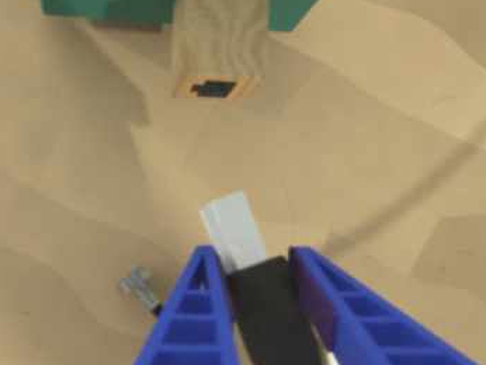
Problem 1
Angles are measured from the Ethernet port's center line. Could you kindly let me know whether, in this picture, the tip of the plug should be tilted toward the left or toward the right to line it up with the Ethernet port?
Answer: The tip should be tilted toward the right.
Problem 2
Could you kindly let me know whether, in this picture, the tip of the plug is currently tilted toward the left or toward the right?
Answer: The tip is tilted toward the left.
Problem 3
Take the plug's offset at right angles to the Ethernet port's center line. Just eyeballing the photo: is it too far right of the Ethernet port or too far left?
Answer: It's too far right.
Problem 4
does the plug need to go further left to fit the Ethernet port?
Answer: yes
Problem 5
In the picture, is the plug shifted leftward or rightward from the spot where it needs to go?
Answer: It's shifted rightward.
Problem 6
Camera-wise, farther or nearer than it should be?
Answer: Nearer
